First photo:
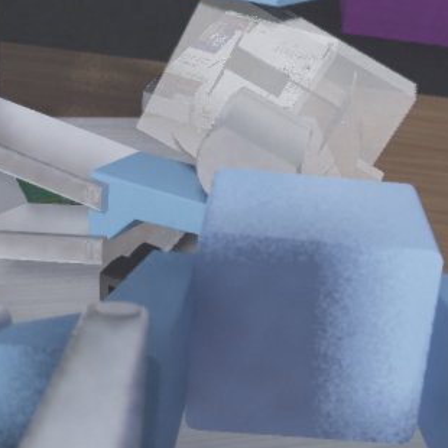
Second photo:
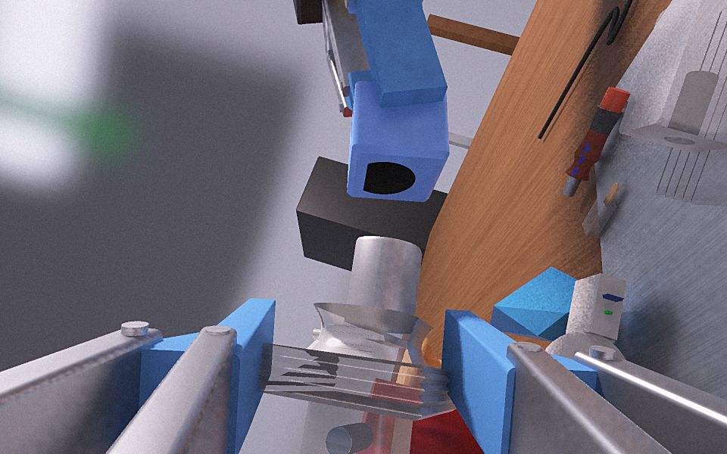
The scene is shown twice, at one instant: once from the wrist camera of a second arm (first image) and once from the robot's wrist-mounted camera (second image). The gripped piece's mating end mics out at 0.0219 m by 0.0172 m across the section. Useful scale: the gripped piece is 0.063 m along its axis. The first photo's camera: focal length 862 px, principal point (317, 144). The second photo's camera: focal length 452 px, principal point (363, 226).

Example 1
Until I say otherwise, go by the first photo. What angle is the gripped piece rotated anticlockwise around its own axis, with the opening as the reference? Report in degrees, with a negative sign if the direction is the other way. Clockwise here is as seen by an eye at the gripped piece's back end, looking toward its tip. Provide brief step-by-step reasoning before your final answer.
Across its tip, its midline runs from (202, 145) to (290, 194)
Matched to the opening, that would run from (197, 162) to (296, 176)
So it's rolled about 23° anticlockwise
=> +23
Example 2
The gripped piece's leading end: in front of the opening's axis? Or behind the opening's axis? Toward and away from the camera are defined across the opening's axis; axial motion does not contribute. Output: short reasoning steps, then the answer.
The first photo: tip at (246, 169), opening at (309, 238)
The second photo: tip at (386, 246), opening at (383, 179)
Let g be the gap along the axis, d the offset away from the first photo's camera, and s the offset to the right in the first photo
s ≈ -12.3 mm
In the first photo it looks 14.8 mm out along the axis: 0.41 g - 0.91 d - 0.09 s = 14.8
In the second photo it looks 20.3 mm out along the axis: 0.86 g + 0.09 d + 0.5 s = 20.3
Solving: g = 30.9 mm, d = -1.1 mm
=> In front
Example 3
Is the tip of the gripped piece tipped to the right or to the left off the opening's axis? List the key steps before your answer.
Tip at (246, 169)
50 mm back along its center line: (282, 90)
If it were straight, that would be at (255, 104)
The difference has a component of 27.3 px to the right
At about 3.86 px/mm, that's 27.3 / 3.86 = 7.1 mm
Its back end leans asin(7.1 / 50) = 8° that way, so its tip points to the left
=> Left
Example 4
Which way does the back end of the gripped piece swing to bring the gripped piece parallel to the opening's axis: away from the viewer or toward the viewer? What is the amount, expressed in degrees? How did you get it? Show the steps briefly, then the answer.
Tip at (246, 169)
50 mm back along its center line: (282, 90)
If it were straight, that would be at (255, 104)
The difference has a component of 16.0 px toward the viewer
At about 3.72 px/mm, that's 16.0 / 3.72 = 4.3 mm
Its back end leans asin(4.3 / 50) = 5° that way, so its tip points away from the viewer
=> Away, 5°
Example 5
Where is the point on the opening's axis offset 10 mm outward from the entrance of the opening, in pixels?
(308, 216)
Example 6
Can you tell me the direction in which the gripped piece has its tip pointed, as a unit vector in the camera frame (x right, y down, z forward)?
[-0.11, 0.38, -0.92]
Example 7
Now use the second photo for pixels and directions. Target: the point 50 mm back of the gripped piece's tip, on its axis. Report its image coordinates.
(362, 425)
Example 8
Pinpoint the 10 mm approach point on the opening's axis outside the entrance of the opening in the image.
(383, 204)
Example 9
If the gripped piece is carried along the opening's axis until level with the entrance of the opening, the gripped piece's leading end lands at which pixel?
(387, 160)
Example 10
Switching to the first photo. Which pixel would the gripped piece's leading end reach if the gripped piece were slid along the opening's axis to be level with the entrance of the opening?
(238, 230)
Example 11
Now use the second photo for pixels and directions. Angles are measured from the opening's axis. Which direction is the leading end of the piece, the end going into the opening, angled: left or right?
right
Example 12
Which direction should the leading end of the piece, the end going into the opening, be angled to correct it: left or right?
left
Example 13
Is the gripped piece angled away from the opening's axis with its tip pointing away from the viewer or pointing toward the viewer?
Toward
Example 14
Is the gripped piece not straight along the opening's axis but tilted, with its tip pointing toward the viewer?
Yes
